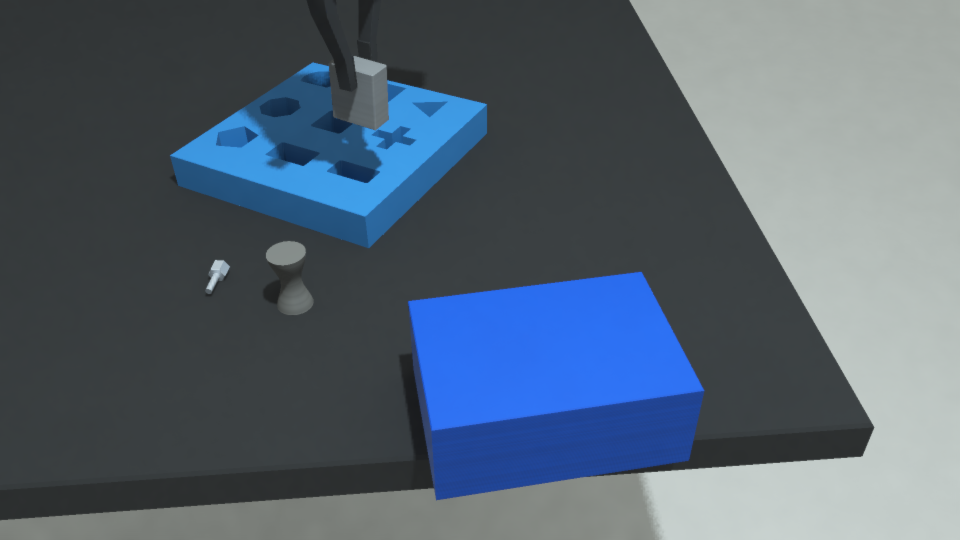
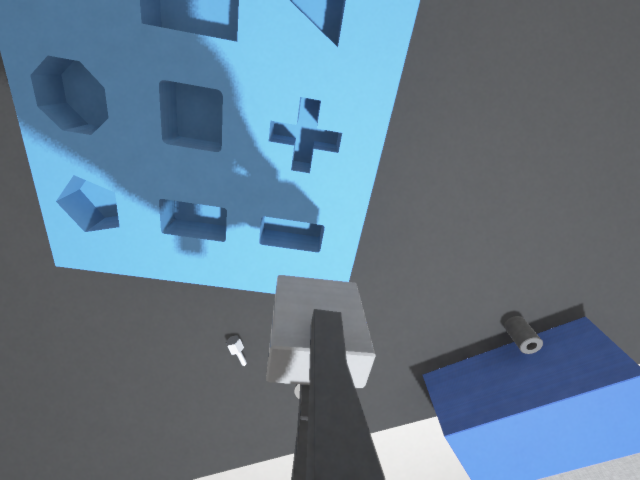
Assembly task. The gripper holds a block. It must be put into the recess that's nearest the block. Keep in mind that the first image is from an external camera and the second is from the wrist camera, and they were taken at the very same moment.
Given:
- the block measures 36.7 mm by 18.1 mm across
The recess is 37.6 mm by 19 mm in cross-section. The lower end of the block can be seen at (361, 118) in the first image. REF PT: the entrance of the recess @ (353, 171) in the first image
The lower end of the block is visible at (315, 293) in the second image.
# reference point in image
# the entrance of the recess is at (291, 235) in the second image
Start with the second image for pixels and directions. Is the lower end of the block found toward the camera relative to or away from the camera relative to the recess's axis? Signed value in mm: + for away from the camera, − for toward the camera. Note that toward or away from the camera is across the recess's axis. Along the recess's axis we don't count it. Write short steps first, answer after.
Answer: The second image: leading end at (315, 293), recess at (291, 235)
The first image: leading end at (361, 118), recess at (353, 171)
Let g be the gap along the axis, d the offset away from the second image's camera, and s the offset to the right in the second image
s ≈ 14.5 mm
In the second image it looks 25.5 mm out along the axis: 0.46 g + 0.88 d - 0.07 s = 25.5
In the first image it looks 36.5 mm out along the axis: 0.85 g - 0.44 d - 0.29 s = 36.5
Solving: g = 50.0 mm, d = 4.0 mm
=> 4.0
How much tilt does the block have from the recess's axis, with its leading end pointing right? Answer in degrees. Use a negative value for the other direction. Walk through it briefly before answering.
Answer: Leading end at (315, 293)
10 mm back along its center line: (315, 307)
If it were straight, that would be at (314, 307)
The difference has a component of 1.0 px right
At about 2.26 px/mm, that's 1.0 / 2.26 = 0.4 mm
Its rear end leans asin(0.4 / 10) = 2° that way, so its leading end points left
=> -2
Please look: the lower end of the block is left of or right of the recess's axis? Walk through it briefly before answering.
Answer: Leading end at (315, 293), recess at (291, 235)
Gap along the axis ≈ 49.9 mm
Pushed straight in, it lands at (315, 242)
Its miss has a component of 24.2 px right
Scale that way ≈ 1.67 px/mm
Offset = 24.2 / 1.67 = 14.5 mm
=> Right
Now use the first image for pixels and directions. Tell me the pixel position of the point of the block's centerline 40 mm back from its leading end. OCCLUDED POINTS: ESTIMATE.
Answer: (357, 67)
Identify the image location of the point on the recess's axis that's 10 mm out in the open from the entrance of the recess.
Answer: (352, 160)
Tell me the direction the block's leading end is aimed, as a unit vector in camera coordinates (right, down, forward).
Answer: [-0.03, 0.77, 0.64]
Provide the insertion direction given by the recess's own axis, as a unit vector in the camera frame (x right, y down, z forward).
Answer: [0.01, 0.78, 0.63]
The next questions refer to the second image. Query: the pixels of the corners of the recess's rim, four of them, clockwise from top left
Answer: (261, 216), (325, 225), (319, 252), (258, 244)
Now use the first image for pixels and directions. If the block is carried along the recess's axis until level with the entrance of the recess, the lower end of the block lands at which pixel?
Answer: (367, 178)
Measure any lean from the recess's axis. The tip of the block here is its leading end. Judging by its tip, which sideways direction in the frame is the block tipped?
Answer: Left
